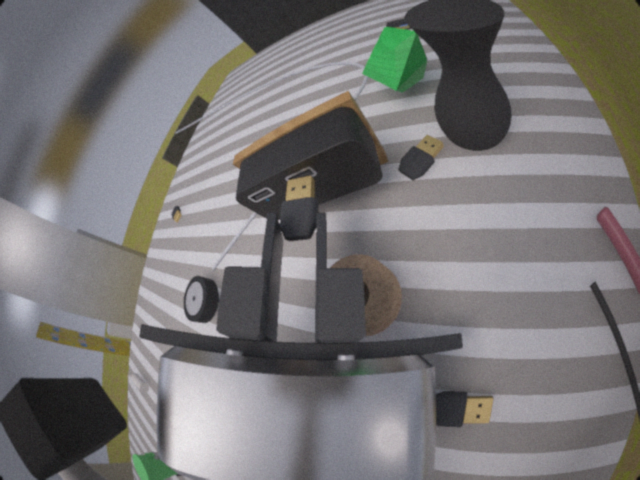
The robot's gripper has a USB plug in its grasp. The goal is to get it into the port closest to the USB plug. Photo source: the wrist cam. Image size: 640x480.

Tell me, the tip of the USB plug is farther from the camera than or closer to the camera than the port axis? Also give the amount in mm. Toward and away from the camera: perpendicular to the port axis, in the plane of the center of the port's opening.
0.1 mm farther

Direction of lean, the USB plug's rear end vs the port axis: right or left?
left

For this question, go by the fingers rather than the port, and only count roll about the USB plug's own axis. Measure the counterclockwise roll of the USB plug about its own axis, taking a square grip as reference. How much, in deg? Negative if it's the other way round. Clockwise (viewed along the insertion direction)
18.8

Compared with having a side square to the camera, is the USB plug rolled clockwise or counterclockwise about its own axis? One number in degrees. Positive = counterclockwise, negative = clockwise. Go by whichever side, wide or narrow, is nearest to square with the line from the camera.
24.3

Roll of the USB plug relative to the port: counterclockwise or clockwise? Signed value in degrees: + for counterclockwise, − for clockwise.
-13.2

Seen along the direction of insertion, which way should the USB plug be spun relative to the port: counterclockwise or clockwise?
It should be spun counterclockwise.
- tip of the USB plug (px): (301, 180)
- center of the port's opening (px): (300, 176)
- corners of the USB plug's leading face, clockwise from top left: (287, 180), (311, 175), (314, 180), (291, 185)
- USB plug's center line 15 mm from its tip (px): (299, 208)
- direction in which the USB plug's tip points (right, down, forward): [0.02, -0.93, 0.37]
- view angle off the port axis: 51.1°
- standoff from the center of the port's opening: 2.5 mm
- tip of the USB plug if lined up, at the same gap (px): (301, 180)
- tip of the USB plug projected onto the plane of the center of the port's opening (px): (301, 176)
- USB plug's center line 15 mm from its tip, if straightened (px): (301, 207)
